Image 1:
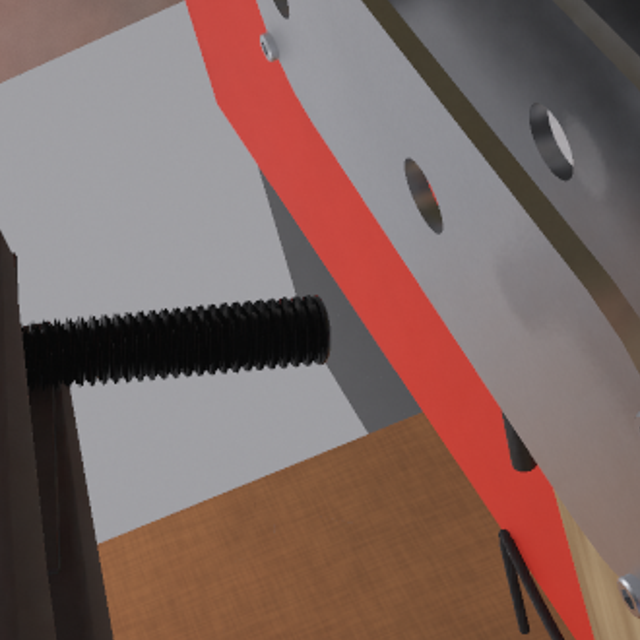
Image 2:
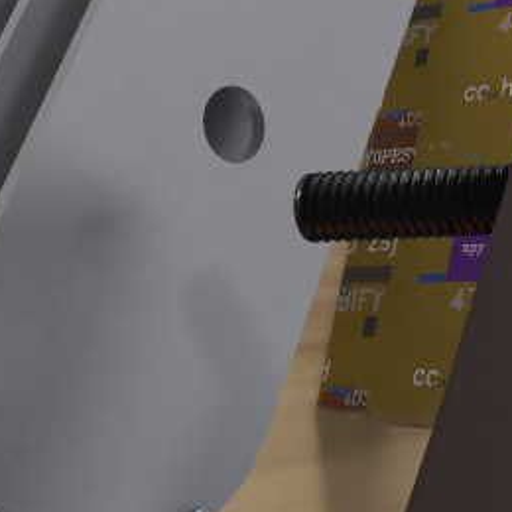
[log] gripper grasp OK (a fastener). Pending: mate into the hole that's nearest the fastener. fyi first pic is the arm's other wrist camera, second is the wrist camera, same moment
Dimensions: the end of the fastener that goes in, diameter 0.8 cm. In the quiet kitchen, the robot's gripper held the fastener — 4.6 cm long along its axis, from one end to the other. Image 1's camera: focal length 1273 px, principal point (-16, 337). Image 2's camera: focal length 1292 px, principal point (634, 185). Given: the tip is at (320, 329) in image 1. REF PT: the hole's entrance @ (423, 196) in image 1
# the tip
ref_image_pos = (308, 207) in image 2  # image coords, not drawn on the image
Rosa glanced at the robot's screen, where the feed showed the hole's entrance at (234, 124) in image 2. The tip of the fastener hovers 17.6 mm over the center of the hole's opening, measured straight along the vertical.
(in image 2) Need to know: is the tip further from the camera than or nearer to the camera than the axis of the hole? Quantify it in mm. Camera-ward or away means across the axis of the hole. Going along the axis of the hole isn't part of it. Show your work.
Image 2: tip at (308, 207), hole at (234, 124)
Image 1: tip at (320, 329), hole at (423, 196)
Let g be the gap along the axis, d the offset away from image 2's camera, and s the offset downward in image 2
s ≈ 10.4 mm
In image 2 it looks 6.7 mm out along the axis: 0.66 g + 0.75 d - 0.04 s = 6.7
In image 1 it looks 15.2 mm out along the axis: 0.97 g - 0.08 d - 0.23 s = 15.2
Solving: g = 17.6 mm, d = -6.0 mm
Answer: 6.0 mm nearer

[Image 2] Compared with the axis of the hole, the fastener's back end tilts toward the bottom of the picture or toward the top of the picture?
Down

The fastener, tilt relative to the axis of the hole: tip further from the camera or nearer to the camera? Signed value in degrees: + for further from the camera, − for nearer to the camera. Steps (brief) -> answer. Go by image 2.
If it were straight, the fastener would be seen about 44° from end-on
It's seen about 63° from end-on
Its back end leans 63 - 44 = 19° further from the camera, so its tip points nearer to the camera
Answer: -19

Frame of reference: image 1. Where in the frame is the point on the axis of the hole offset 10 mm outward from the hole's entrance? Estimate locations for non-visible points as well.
(340, 231)

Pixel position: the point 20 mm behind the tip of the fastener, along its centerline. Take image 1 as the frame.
(139, 346)

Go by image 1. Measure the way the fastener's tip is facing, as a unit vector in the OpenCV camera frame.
[1.00, -0.09, 0.02]

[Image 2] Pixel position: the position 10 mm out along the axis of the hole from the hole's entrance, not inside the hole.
(292, 118)

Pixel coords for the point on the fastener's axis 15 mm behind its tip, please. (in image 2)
(435, 202)

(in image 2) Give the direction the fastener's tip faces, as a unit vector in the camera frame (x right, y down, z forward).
[-0.97, 0.04, 0.22]

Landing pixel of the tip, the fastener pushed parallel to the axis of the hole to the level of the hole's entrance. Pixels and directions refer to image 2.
(203, 213)

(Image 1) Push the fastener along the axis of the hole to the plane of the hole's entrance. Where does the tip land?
(474, 265)

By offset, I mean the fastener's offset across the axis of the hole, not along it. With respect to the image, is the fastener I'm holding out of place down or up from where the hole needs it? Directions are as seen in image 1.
down

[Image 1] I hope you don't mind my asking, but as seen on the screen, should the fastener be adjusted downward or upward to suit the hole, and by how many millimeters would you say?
Upward, 9.3 mm

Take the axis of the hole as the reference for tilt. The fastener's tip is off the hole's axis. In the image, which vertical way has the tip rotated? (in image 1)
Down
